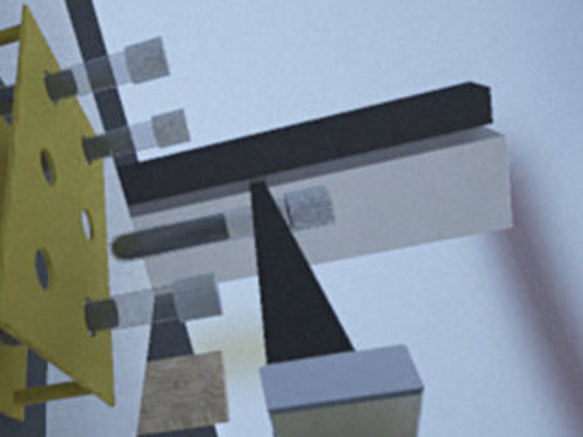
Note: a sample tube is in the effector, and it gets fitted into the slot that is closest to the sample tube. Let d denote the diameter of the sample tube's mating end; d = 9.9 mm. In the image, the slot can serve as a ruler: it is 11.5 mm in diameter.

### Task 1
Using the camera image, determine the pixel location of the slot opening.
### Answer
(88, 224)
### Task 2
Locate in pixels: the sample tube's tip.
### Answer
(109, 250)
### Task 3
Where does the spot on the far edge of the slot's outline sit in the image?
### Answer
(93, 223)
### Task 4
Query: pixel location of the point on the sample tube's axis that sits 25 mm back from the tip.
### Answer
(184, 234)
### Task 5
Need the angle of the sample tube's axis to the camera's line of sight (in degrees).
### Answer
75
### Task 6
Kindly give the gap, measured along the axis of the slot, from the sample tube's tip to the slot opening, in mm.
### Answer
6.3
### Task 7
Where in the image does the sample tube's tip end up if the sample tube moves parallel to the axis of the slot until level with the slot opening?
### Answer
(91, 254)
